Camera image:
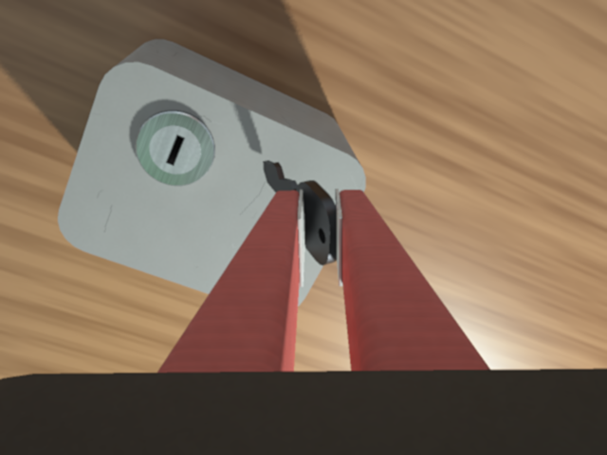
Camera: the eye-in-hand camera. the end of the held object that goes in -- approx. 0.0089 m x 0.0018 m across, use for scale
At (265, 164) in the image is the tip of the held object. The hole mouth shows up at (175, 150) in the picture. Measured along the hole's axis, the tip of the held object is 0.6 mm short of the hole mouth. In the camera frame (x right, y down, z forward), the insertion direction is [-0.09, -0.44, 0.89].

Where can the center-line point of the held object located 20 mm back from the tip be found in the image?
(293, 195)

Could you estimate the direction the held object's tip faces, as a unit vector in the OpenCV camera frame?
[-0.42, -0.51, 0.75]

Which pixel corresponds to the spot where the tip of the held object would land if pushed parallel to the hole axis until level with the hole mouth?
(265, 163)

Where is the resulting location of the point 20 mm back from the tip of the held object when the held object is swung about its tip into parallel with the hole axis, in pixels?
(268, 189)

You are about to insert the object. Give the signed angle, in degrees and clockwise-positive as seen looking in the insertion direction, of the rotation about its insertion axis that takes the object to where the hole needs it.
+27°

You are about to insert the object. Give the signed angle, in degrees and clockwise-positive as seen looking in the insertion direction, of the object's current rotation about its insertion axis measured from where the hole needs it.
-27°

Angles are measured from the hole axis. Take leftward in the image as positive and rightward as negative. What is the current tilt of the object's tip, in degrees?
21°

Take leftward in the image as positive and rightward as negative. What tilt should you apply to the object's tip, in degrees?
-21°

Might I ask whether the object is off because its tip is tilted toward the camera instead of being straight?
Yes

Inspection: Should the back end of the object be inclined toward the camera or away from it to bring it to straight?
The back end should be inclined 4° toward the camera.

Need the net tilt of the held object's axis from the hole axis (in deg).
21
